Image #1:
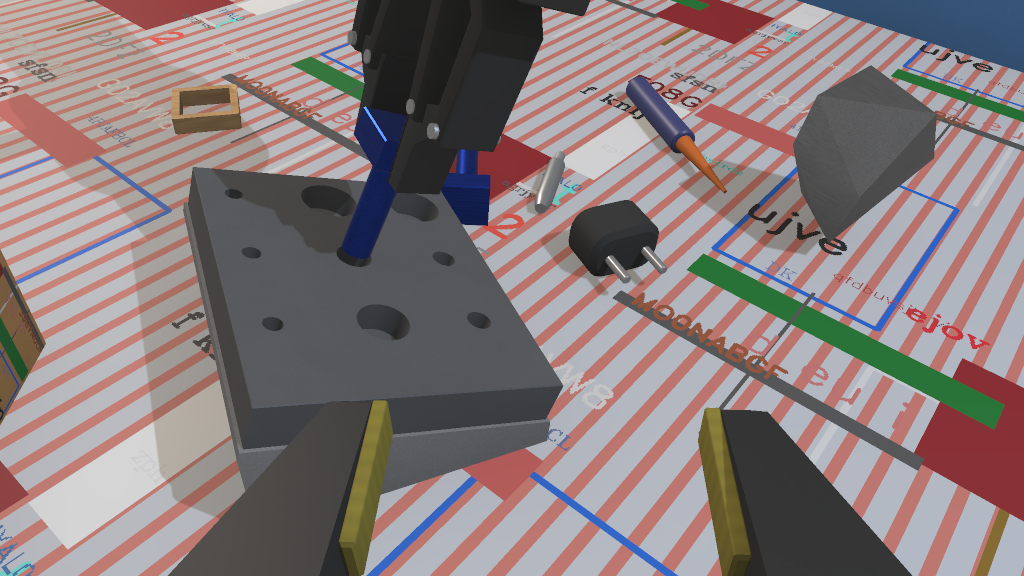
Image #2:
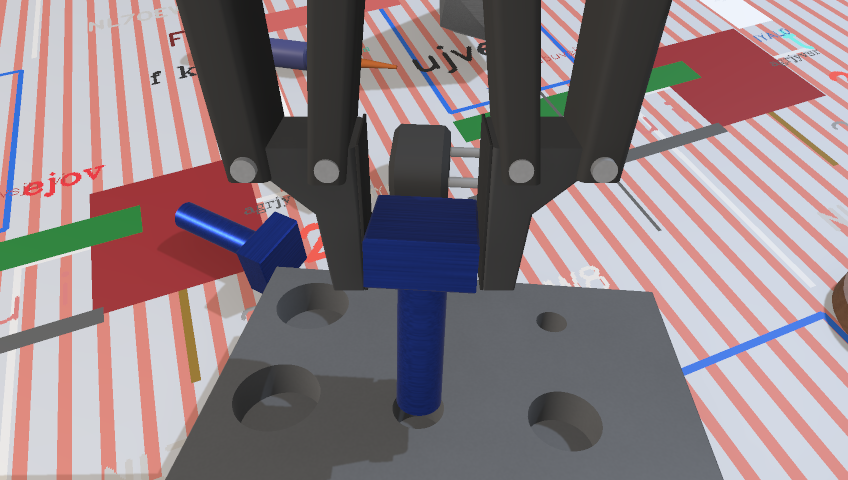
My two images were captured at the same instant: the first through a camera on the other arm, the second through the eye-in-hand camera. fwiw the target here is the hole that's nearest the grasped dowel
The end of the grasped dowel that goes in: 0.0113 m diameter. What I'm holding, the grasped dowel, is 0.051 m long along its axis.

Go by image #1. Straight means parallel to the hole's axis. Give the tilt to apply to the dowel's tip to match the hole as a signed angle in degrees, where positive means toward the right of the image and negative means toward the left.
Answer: +5°
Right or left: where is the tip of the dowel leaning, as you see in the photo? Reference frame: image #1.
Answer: left
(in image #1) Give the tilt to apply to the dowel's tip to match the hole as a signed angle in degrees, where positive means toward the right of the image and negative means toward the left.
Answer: +5°
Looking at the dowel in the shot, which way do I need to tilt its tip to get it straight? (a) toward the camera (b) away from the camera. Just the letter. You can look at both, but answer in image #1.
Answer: b
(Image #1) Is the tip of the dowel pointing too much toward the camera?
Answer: Yes
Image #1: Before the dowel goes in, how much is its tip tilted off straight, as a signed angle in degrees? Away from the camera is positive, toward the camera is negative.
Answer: -2°
